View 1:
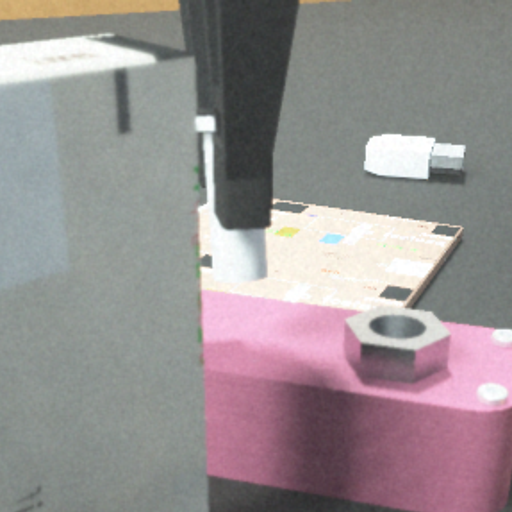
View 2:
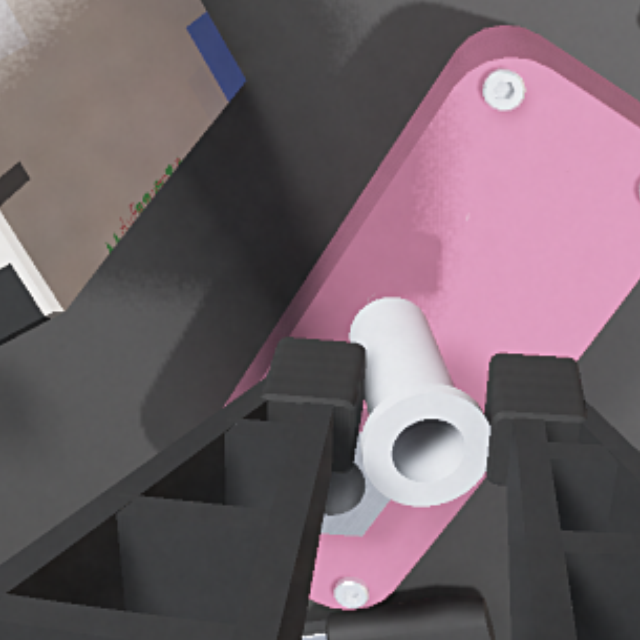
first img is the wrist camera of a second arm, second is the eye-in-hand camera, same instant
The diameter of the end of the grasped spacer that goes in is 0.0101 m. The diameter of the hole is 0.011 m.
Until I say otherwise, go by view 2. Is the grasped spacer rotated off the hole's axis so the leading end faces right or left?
Left
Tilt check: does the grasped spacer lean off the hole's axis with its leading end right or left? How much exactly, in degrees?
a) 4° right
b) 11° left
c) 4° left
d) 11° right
b
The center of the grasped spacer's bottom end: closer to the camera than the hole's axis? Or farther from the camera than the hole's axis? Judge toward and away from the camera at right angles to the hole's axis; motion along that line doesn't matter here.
Closer
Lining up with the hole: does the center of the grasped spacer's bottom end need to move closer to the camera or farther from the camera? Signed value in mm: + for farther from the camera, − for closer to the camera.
29
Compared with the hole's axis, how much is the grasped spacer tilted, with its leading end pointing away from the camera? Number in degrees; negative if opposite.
2
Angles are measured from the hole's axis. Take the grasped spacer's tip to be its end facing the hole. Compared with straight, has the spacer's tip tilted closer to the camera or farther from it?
Farther from the camera.
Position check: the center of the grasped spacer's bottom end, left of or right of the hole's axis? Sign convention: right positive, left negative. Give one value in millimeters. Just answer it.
5
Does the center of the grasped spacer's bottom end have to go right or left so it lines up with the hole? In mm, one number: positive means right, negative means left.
-5
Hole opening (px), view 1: (397, 326)
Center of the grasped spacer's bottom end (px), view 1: (240, 277)
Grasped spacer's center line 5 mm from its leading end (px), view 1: (239, 250)
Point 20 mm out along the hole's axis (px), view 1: (405, 224)
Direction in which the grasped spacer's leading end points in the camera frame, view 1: [0.04, 0.94, 0.34]
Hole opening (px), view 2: (327, 483)
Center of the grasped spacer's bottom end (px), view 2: (389, 334)
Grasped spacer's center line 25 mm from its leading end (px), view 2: (423, 435)
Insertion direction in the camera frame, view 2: [0.03, -0.34, 0.94]
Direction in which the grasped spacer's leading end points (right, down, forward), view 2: [-0.17, -0.33, 0.93]
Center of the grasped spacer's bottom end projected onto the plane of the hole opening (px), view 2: (393, 306)
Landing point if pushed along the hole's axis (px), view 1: (241, 320)
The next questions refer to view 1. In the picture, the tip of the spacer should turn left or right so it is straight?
left
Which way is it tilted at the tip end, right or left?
right
